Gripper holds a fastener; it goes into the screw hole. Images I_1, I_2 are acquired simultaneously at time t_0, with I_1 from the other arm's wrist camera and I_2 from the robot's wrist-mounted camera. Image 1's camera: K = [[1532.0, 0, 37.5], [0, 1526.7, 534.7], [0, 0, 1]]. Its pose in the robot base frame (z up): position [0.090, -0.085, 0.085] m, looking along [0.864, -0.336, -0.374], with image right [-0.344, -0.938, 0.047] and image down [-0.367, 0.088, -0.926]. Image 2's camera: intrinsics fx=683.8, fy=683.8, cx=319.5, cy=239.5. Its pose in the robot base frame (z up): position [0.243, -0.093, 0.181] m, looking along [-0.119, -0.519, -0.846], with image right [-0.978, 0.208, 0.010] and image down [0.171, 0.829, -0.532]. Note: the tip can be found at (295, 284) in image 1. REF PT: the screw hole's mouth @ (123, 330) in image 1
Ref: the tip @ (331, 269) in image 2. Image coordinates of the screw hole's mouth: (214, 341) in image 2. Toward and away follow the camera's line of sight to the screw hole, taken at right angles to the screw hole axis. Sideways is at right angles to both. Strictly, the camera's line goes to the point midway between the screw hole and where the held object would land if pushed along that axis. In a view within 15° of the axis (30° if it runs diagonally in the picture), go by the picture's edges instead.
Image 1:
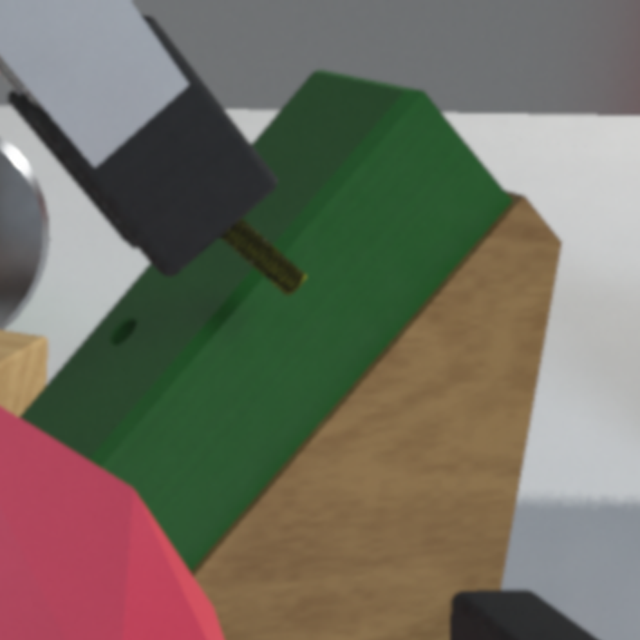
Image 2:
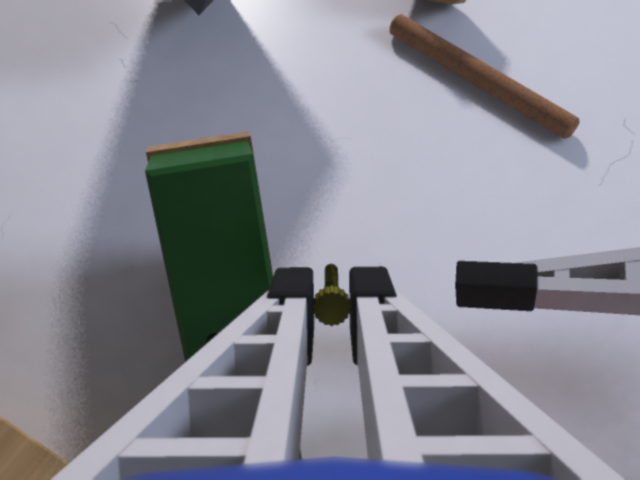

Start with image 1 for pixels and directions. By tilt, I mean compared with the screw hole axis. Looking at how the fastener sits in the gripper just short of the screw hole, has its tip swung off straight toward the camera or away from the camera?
Its tip has swung 10° toward the camera.
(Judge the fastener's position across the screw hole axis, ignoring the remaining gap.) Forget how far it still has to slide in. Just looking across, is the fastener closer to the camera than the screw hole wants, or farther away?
closer
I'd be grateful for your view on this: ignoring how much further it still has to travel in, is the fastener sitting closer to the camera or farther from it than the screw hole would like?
closer
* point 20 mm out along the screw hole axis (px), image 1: (6, 222)
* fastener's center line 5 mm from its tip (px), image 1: (260, 253)
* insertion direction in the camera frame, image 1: [0.68, 0.54, 0.50]
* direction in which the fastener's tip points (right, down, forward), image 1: [0.76, 0.57, 0.33]
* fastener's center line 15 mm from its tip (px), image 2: (331, 298)
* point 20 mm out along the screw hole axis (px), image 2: (216, 385)
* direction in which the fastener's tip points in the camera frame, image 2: [0.01, -0.34, 0.94]
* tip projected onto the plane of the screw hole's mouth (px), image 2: (329, 265)
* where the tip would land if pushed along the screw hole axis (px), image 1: (311, 301)
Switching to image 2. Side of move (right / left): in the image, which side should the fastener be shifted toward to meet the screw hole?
Left
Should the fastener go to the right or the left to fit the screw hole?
It should go to the left.
